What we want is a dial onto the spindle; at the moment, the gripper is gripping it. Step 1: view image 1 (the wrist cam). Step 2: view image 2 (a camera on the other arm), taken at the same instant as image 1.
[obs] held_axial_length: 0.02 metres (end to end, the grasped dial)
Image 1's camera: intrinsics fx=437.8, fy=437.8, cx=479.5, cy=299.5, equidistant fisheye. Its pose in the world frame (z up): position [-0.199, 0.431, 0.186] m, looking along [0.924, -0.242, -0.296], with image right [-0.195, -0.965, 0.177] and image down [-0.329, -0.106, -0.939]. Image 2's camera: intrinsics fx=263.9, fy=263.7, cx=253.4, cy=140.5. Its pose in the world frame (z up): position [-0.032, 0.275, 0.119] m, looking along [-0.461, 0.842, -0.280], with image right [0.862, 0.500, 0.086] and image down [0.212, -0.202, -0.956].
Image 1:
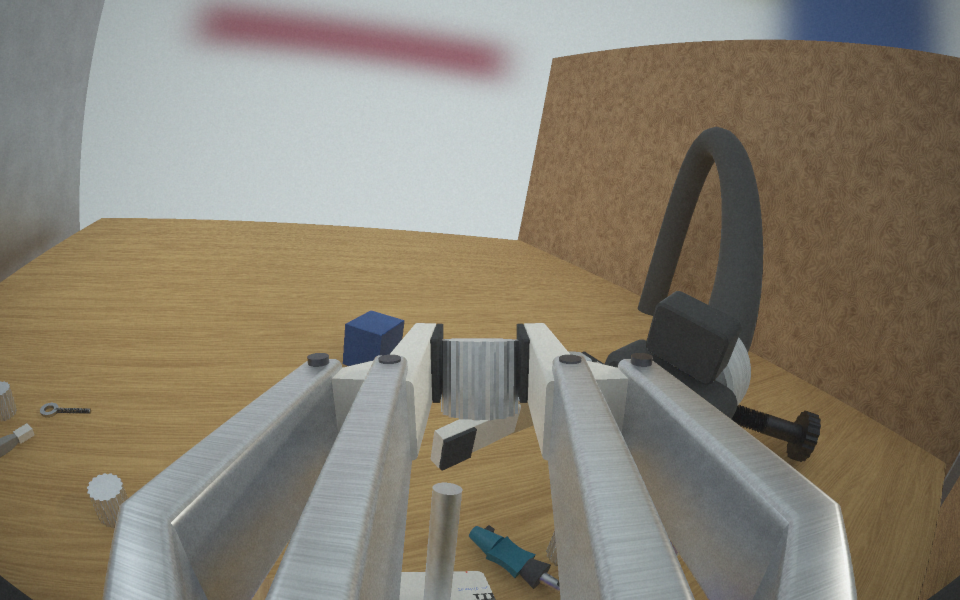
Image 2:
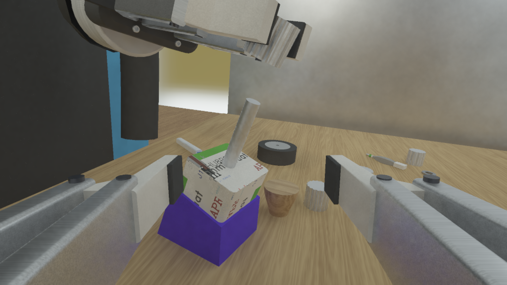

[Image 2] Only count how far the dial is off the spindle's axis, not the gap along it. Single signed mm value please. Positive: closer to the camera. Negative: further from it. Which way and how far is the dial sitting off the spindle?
5.5
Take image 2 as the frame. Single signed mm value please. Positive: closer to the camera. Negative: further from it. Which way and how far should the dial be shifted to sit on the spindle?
-5.5
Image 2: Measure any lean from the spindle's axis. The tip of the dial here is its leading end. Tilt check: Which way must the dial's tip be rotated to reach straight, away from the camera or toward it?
The tip must be rotated 3° away from the camera.
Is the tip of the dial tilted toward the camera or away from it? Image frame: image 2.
toward
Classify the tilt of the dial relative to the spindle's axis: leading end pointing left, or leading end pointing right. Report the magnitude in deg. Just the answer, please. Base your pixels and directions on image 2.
left, 5°
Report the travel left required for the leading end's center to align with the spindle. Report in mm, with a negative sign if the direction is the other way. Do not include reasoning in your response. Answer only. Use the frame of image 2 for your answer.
-4.0
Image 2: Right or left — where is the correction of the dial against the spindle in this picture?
Right
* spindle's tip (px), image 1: (447, 488)
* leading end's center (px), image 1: (479, 411)
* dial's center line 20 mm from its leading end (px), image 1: (480, 340)
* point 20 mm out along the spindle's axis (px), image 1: (453, 424)
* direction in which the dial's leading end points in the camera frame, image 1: [0.00, 1.00, -0.05]
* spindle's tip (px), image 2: (253, 101)
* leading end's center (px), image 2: (261, 58)
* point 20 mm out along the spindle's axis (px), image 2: (266, 67)
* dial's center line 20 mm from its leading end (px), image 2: (280, 19)
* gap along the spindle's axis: 24.2 mm
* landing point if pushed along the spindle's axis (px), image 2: (245, 101)
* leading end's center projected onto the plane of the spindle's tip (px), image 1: (470, 490)
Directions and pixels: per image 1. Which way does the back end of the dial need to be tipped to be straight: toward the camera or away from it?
The back end needs to be tipped toward the camera.
